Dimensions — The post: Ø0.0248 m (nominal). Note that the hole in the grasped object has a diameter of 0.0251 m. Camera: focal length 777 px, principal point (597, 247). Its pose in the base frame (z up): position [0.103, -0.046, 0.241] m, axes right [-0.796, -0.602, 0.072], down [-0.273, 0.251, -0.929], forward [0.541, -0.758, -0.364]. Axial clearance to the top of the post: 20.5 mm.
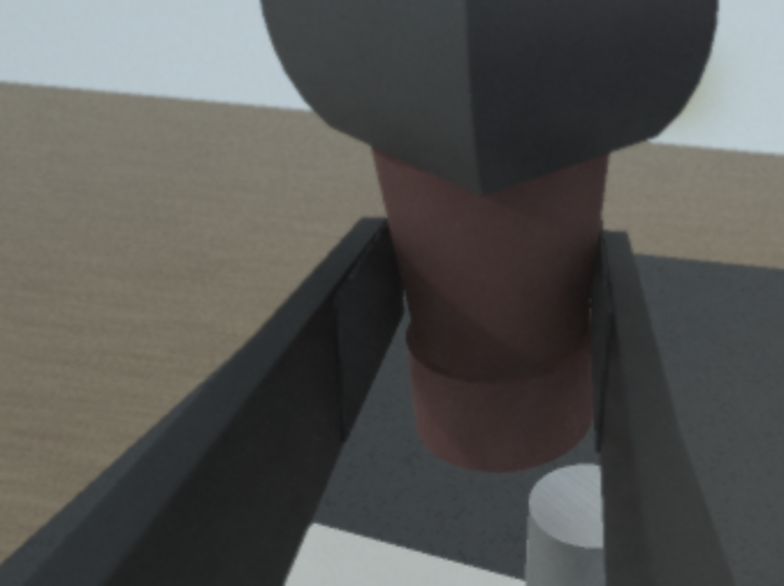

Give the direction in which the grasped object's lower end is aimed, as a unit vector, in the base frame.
[0.01, -0.11, -0.99]
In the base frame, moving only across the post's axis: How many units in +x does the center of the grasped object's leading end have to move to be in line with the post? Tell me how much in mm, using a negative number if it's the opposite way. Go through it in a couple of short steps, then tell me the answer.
Move right ≈ 17.7 mm, along [-0.79, -0.62, 0.00]
Move away from the camera ≈ -0.3 mm, along [0.62, -0.79, 0.00]
x: 17.7 × -0.79 + -0.3 × 0.62 = -14.2 mm
Answer: -14.2
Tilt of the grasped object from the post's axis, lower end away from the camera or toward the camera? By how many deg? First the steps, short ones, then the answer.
If it were straight, the grasped object would be seen about 57° from end-on
It's seen about 51° from end-on
Its upper end leans 57 - 51 = 6° toward the camera, so its lower end points away from the camera
Answer: away, 6°
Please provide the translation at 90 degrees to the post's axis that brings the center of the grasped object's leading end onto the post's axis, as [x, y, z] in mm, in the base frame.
[-14.1, -10.7, 0.0]
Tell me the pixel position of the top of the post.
(590, 503)
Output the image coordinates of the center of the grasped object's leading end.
(505, 411)
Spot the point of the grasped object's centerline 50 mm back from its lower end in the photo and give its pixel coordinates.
(494, 165)
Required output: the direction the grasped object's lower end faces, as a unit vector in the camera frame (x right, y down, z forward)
[-0.02, 0.89, 0.45]
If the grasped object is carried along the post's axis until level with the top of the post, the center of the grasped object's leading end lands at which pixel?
(502, 498)
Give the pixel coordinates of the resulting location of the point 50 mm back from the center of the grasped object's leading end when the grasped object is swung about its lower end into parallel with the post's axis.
(514, 157)
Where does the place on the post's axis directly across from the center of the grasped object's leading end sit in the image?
(598, 416)
